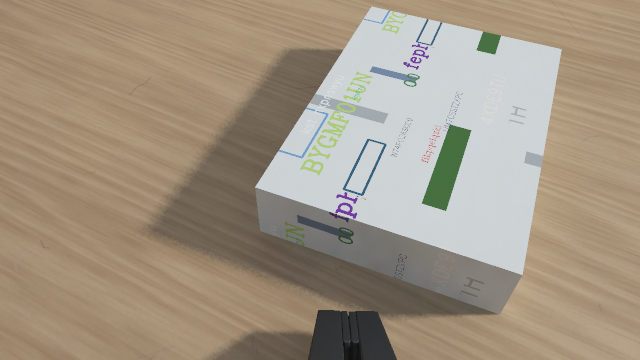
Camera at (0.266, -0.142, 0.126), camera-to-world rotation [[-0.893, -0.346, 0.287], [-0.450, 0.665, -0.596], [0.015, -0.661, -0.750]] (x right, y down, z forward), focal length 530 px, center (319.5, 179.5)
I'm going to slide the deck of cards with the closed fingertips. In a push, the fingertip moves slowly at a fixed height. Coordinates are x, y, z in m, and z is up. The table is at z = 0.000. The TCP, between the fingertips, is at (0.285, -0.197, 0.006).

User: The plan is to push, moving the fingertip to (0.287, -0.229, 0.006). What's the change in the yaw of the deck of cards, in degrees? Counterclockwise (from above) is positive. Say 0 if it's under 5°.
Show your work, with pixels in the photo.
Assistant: The push goes from (347, 328) to (386, 229).
In the photo, it goes mostly up.
The center of mass is at (423, 132). Projected to the push's height, it's at (422, 139).
The push's line passes through the center of mass.
Pushing up, through the center of mass, slides it with almost no turn.
Answer: 0

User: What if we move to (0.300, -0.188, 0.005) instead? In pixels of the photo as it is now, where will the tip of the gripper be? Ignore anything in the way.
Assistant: (274, 333)
